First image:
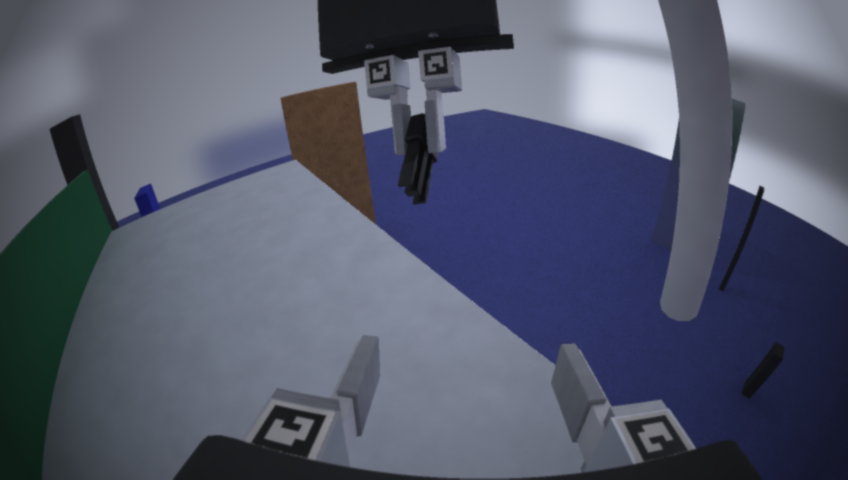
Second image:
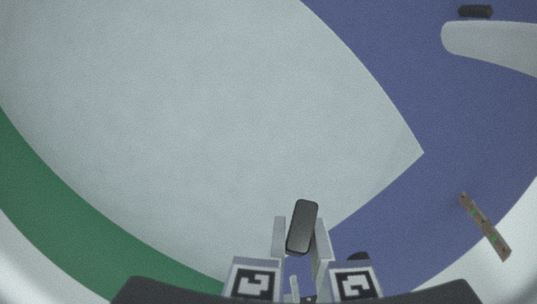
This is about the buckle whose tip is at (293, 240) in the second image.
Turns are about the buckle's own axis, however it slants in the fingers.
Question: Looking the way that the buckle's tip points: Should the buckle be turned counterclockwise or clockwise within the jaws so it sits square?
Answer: counterclockwise
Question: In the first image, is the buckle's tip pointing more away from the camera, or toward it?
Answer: toward
